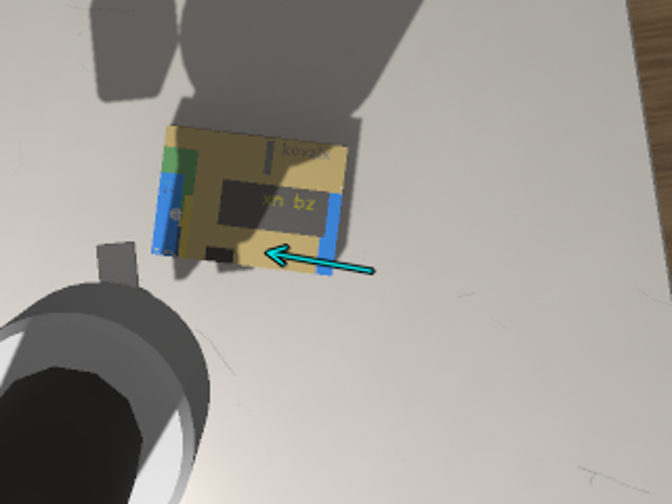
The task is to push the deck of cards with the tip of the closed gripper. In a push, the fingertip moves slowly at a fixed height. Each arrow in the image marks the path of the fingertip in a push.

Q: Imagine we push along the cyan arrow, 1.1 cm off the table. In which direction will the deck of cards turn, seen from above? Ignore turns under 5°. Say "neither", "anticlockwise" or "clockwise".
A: clockwise
